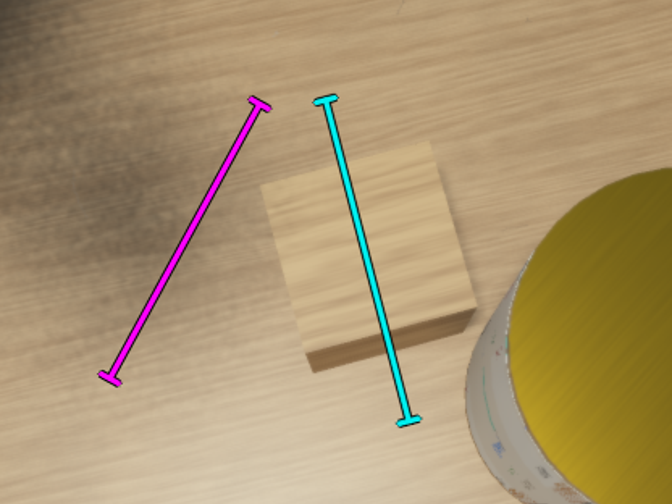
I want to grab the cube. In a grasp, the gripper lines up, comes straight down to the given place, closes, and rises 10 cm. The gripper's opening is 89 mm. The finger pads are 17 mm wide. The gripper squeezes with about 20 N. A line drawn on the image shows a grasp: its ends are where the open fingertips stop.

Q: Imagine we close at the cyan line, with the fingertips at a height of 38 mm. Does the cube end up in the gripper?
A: Yes
